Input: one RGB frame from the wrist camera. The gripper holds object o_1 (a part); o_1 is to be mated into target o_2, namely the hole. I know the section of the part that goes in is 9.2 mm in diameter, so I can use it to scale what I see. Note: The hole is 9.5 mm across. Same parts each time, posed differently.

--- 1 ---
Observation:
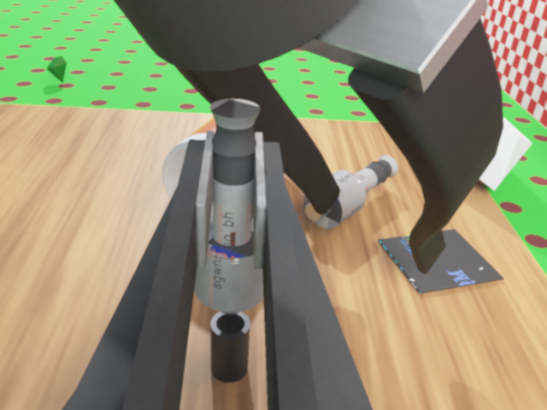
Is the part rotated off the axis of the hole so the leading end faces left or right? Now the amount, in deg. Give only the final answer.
0°
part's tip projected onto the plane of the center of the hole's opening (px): [230, 317]

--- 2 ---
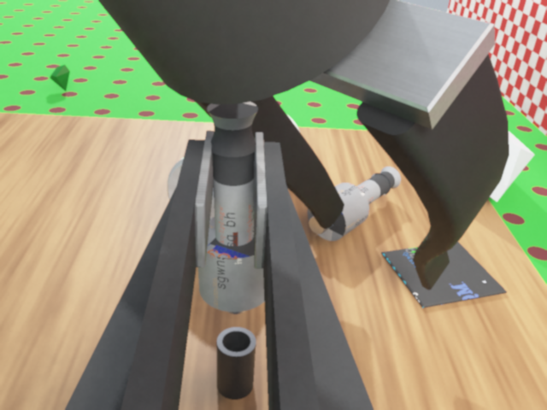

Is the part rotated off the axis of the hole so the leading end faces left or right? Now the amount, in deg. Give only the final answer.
2° right
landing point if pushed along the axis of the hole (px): [235, 329]

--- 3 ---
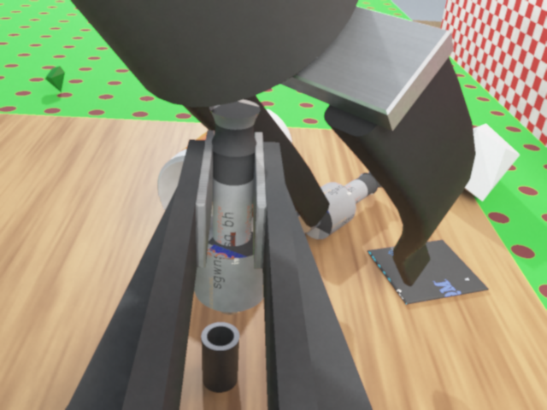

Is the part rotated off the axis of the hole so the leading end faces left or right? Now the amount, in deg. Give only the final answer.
0°
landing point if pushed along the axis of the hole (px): [229, 336]

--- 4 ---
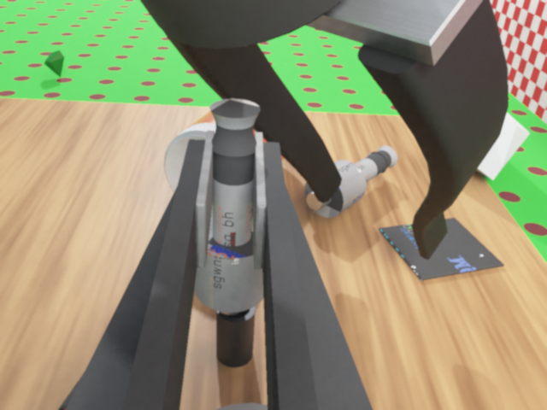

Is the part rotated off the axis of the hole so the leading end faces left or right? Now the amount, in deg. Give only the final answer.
0°
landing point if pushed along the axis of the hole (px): [230, 309]

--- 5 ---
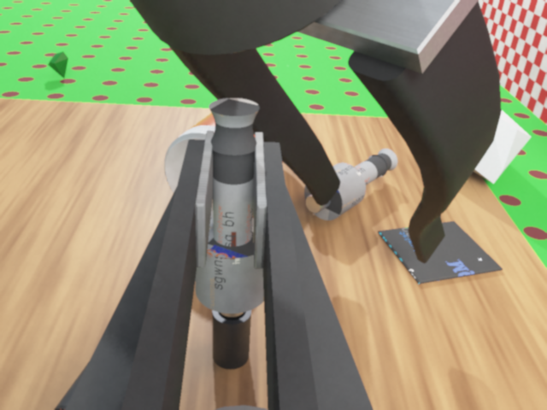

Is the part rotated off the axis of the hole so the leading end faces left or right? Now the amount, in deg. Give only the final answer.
1° right
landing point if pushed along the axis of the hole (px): [231, 315]

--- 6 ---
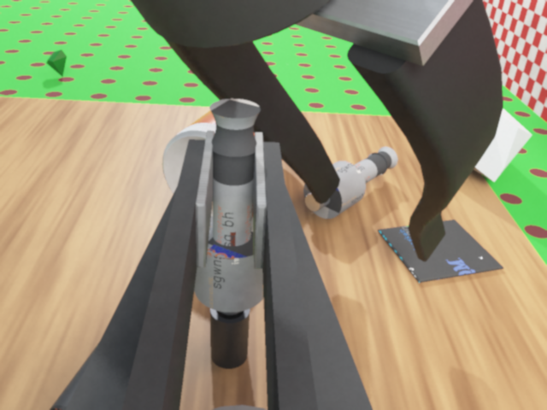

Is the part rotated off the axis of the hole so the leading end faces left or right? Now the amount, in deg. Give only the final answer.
0°
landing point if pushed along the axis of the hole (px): [230, 308]

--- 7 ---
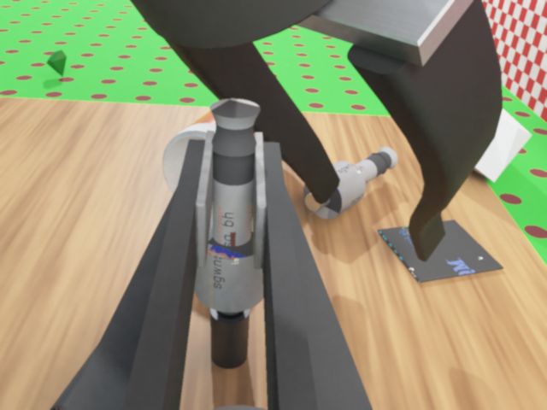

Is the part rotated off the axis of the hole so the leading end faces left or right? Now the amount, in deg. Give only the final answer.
0°
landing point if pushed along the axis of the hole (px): [230, 309]

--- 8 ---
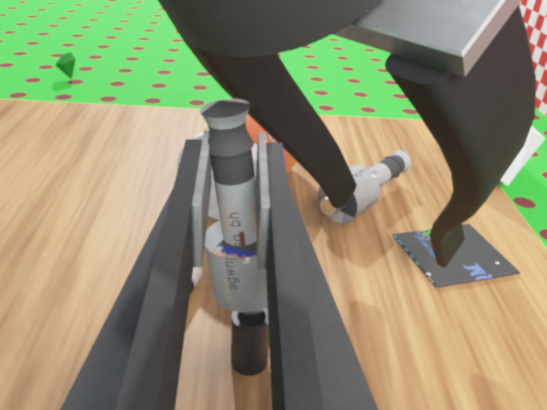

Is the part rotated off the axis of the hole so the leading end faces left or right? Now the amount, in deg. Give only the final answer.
8° right
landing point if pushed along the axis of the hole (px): [251, 312]
